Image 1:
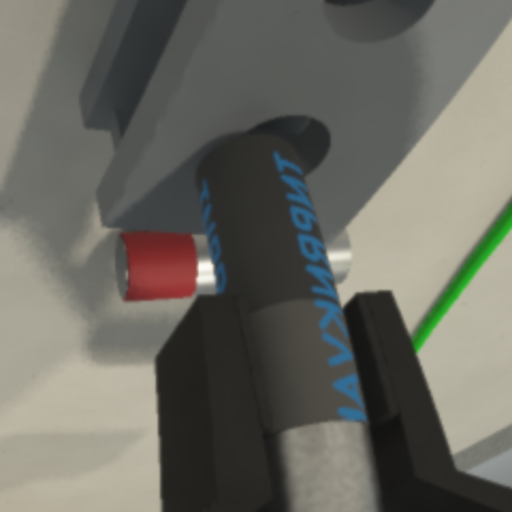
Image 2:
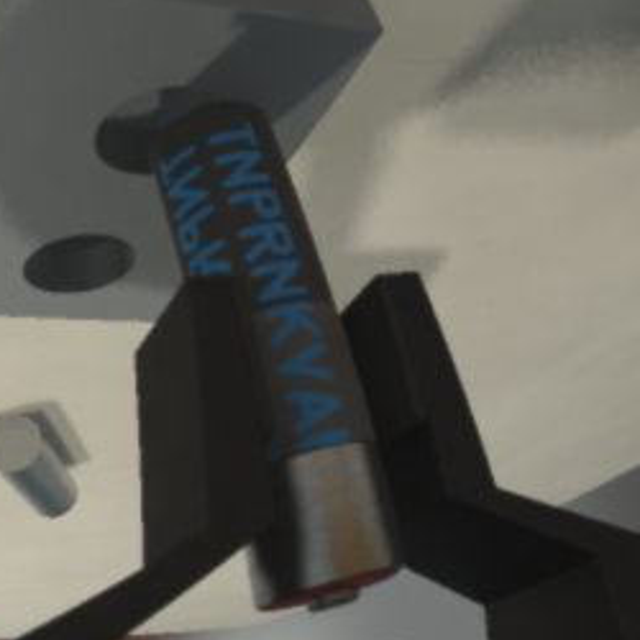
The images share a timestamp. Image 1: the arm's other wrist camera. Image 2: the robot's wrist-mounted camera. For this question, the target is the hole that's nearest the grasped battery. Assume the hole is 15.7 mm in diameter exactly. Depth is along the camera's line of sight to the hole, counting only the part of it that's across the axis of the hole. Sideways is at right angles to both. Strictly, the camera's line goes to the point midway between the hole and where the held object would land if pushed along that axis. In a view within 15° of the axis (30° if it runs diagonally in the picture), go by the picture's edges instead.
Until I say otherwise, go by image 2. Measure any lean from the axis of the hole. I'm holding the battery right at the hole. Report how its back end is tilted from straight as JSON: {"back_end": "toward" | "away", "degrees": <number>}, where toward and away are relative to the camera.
{"back_end": "away", "degrees": 2}
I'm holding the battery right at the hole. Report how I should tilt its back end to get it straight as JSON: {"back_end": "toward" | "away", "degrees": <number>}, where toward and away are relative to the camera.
{"back_end": "toward", "degrees": 2}
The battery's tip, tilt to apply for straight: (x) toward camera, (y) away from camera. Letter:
y
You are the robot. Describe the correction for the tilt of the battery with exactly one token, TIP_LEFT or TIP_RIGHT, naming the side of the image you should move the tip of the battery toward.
TIP_RIGHT
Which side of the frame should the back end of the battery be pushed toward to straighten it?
Left
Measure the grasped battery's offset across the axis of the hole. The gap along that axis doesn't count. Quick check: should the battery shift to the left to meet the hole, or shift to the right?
It should shift to the left.
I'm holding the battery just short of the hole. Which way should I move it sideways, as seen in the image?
Left.
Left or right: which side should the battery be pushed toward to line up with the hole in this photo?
left
